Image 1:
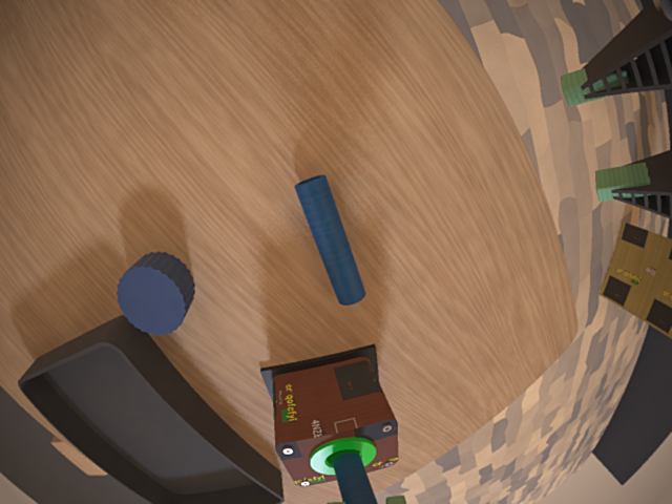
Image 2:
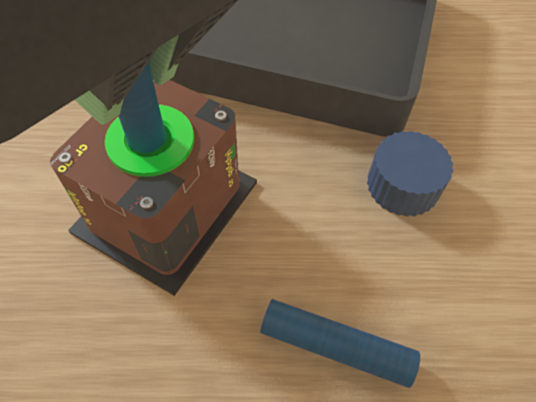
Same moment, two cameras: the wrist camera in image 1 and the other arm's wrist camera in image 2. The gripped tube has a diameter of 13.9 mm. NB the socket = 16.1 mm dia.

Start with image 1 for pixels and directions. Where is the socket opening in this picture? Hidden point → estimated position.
[343, 459]

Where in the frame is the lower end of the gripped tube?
[346, 461]

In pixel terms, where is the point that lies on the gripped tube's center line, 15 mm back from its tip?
[354, 486]

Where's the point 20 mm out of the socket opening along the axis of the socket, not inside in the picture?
[353, 493]

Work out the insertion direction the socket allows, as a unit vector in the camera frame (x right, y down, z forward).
[-0.19, -0.29, 0.94]

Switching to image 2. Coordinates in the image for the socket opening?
[149, 137]

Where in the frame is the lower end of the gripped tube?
[146, 136]

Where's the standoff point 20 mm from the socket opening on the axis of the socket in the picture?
[138, 98]

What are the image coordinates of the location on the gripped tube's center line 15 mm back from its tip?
[138, 109]

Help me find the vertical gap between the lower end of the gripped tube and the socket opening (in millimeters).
1.4

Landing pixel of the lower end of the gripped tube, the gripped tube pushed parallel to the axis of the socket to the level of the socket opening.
[147, 139]

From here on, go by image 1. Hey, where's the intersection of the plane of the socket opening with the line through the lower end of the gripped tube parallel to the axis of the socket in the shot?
[346, 458]

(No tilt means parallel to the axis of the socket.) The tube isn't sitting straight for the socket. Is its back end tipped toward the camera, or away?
Toward

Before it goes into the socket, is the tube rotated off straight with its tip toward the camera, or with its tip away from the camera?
It's rotated with its tip away from the camera.

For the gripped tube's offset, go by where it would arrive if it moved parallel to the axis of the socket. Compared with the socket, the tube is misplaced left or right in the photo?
Right

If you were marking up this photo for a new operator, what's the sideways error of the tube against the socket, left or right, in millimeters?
Right, 1.2 mm
